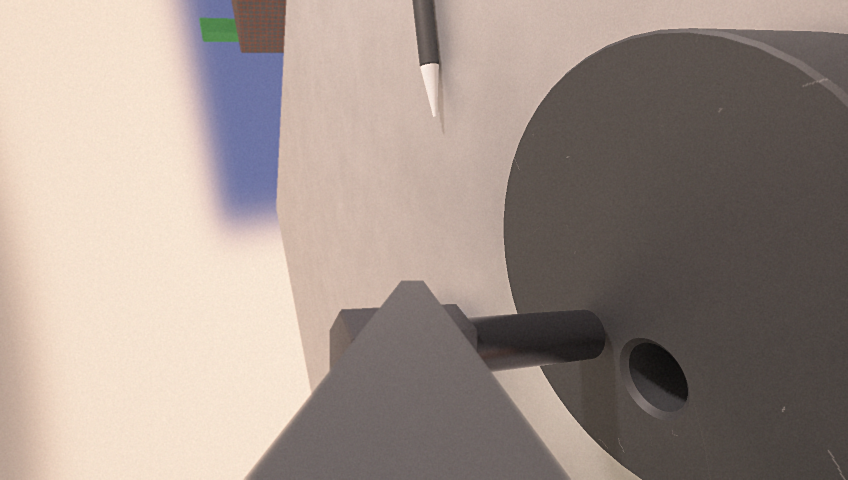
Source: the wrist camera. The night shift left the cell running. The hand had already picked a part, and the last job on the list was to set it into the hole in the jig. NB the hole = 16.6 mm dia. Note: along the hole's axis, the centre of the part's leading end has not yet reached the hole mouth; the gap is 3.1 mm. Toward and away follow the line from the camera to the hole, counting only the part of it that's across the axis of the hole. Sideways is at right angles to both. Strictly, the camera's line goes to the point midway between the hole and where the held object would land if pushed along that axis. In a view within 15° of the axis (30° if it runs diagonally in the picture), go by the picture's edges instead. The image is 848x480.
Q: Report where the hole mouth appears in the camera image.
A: (651, 378)
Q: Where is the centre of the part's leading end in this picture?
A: (586, 334)
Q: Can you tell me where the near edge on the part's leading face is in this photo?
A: (603, 327)
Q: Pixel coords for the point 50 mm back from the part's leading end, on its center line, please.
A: (420, 350)
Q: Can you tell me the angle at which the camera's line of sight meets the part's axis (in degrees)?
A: 44.8°
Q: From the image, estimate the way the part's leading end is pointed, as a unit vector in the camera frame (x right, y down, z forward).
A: [0.90, 0.02, 0.44]
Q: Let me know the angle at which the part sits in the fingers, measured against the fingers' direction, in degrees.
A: 68.1°
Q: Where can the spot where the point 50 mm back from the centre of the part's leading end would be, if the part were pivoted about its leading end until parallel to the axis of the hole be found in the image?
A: (416, 384)
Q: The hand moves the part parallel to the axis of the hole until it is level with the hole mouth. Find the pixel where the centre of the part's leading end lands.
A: (594, 331)
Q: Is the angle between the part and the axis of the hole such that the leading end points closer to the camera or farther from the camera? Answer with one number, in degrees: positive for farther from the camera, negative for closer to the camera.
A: 8.3
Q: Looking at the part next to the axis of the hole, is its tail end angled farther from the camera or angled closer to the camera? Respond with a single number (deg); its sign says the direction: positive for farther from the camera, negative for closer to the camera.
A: -8.3
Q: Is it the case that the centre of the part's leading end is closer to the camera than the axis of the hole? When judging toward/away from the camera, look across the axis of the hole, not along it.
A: No
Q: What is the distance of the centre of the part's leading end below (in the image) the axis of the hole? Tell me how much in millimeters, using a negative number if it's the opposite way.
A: -14.9
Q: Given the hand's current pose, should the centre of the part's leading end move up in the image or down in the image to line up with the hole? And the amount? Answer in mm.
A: Down, 14.9 mm
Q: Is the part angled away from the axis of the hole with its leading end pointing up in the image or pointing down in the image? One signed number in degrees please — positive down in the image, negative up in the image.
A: 7.2
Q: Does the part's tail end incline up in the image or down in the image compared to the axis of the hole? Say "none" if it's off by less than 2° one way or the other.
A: Up
